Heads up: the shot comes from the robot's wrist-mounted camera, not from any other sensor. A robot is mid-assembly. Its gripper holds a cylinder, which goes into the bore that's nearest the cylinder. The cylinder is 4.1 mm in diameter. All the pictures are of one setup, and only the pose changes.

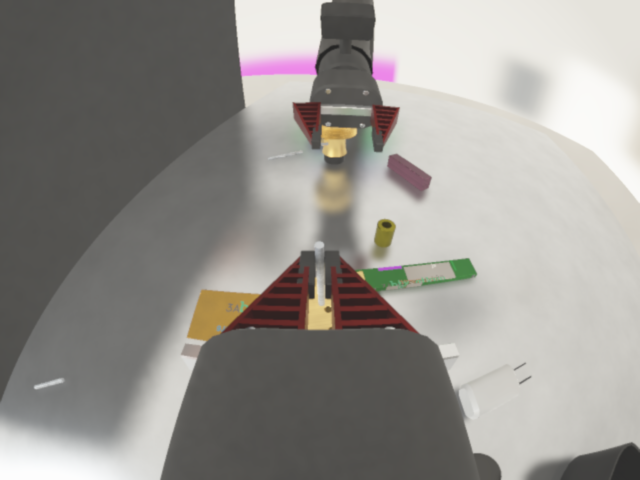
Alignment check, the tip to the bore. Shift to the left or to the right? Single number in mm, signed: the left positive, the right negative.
-4.2
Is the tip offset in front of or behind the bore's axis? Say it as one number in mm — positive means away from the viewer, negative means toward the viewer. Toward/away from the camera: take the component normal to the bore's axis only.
-2.4
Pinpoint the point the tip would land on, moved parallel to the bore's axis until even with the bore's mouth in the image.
(321,312)

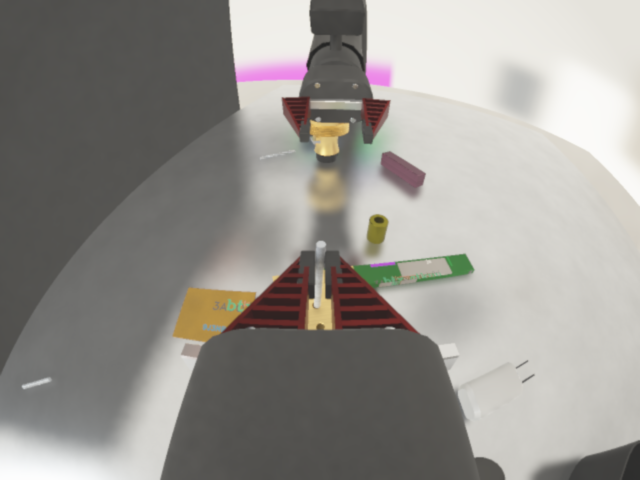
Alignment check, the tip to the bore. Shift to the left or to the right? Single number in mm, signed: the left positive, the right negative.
0.6
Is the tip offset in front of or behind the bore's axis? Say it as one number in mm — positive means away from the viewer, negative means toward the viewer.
-1.5
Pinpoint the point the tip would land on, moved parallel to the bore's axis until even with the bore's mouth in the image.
(317,307)

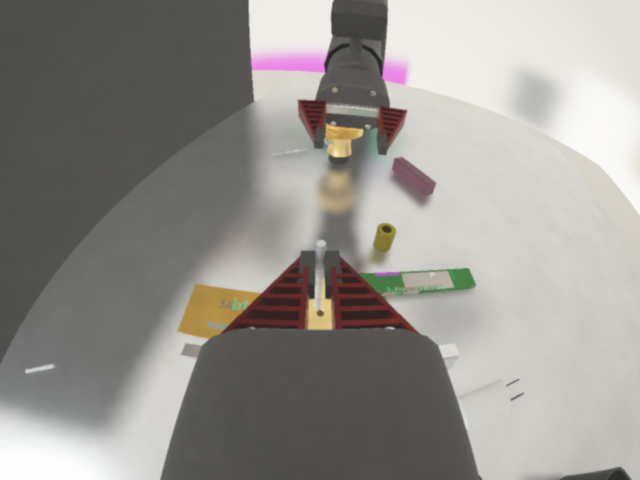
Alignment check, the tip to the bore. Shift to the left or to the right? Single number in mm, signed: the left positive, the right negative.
-2.1
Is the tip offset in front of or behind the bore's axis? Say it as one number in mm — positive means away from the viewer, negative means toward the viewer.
-1.7
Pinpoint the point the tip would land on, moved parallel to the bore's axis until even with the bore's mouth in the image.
(316,315)

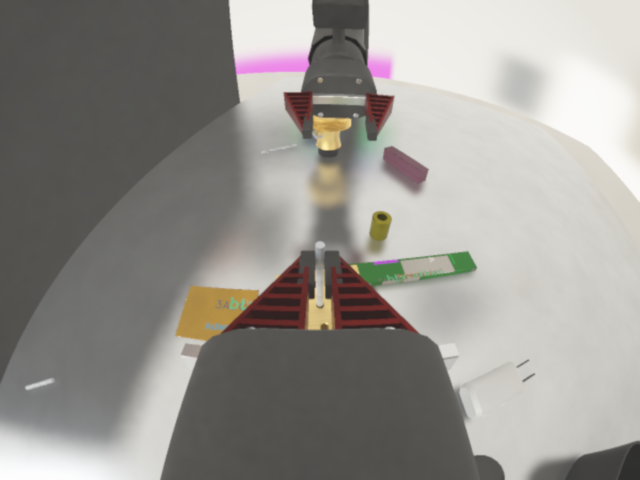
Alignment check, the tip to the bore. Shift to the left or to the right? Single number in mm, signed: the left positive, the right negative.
-0.3
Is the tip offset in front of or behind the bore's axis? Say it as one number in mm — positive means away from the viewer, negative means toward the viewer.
-0.2
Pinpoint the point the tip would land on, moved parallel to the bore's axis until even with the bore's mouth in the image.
(319,305)

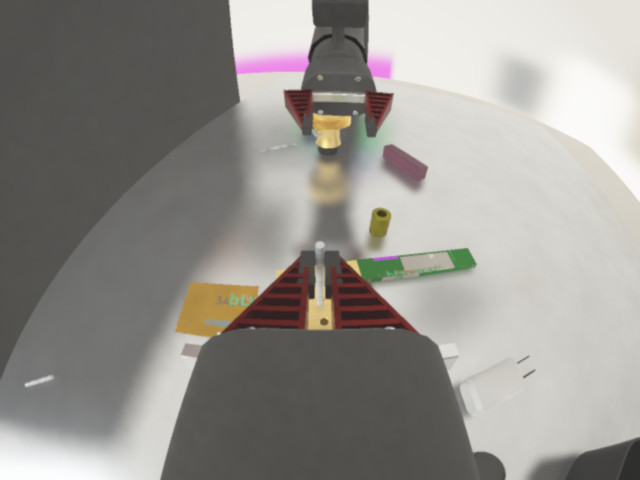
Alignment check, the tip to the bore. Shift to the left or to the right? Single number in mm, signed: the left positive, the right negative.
0.0
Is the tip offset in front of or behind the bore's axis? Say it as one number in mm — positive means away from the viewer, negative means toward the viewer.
-2.9
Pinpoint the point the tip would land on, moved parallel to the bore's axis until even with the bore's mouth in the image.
(320,303)

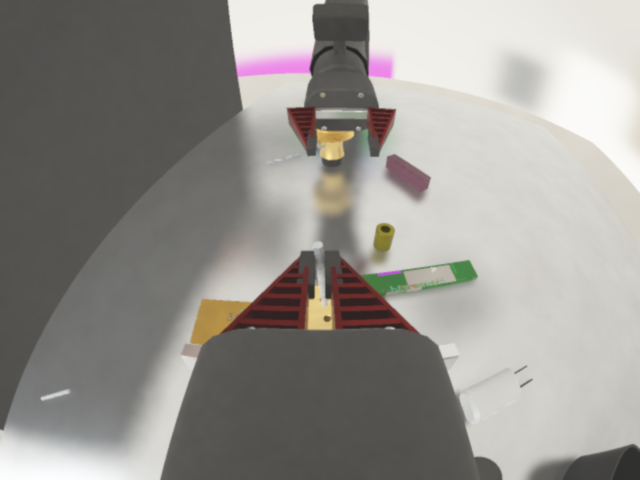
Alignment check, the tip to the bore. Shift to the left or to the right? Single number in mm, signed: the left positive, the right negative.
-1.3
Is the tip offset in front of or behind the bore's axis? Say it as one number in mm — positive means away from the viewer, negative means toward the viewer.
2.6
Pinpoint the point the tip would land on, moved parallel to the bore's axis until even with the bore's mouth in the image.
(325,314)

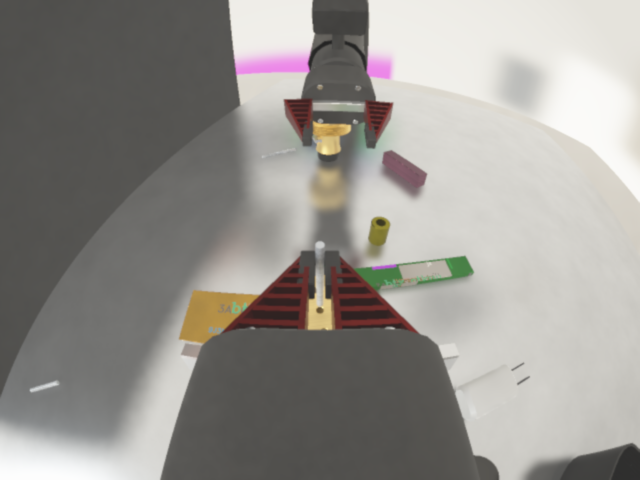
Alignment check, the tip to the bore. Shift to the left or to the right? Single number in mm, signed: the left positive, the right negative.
0.0
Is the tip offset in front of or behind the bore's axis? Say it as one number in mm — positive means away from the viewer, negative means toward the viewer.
0.0
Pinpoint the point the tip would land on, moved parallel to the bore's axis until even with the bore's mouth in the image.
(320,310)

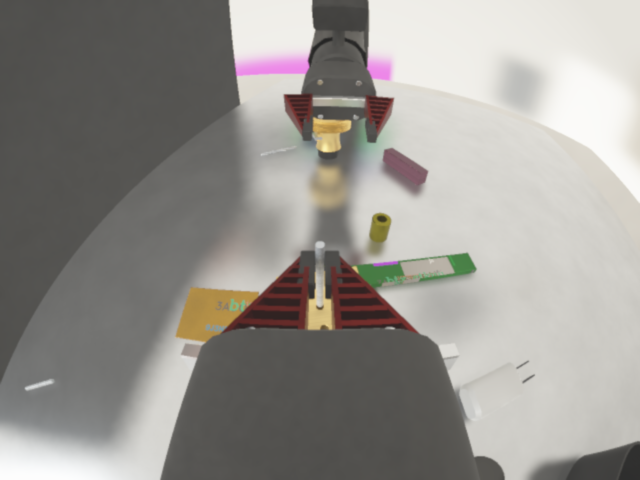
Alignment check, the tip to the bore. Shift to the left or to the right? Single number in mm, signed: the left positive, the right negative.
-0.1
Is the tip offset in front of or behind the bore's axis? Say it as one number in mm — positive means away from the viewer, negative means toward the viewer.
0.1
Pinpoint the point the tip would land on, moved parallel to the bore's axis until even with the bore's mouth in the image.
(319,306)
